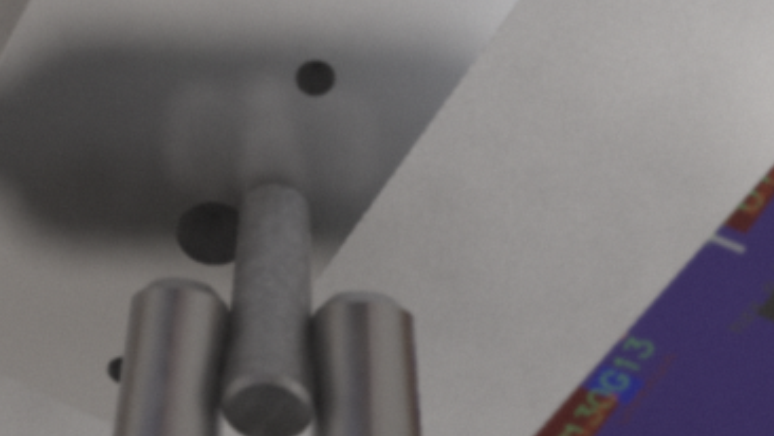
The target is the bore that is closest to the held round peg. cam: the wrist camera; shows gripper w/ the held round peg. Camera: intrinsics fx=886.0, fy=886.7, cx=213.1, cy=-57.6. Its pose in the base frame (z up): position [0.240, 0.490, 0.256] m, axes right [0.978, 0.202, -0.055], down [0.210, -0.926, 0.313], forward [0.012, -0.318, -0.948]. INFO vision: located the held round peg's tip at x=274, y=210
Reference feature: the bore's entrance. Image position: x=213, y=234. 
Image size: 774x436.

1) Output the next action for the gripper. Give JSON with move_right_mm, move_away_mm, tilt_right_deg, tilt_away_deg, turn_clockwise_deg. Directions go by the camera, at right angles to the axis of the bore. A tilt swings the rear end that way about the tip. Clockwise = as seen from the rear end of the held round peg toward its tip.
{"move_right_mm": -8.0, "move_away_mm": 4.5, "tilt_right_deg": 2, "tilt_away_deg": -2, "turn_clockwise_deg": 0}

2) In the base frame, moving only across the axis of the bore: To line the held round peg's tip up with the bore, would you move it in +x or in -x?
-x

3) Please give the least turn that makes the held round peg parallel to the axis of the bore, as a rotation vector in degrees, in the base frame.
[-3, 1, 0]

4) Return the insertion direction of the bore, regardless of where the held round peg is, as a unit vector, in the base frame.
[0.00, 0.00, -1.00]

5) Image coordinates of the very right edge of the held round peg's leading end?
x=305, y=212

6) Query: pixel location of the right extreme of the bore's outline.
x=250, y=236

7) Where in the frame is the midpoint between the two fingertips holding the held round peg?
x=271, y=304

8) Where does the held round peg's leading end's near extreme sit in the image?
x=276, y=185

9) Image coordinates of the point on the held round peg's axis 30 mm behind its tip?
x=267, y=399

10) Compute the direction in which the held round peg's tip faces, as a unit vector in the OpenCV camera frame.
[0.09, -0.35, 0.93]

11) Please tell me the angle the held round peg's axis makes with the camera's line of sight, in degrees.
37.4°

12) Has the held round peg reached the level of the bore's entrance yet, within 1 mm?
yes

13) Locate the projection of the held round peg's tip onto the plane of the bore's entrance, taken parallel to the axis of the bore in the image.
x=274, y=208

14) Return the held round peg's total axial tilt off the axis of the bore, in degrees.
3.0°
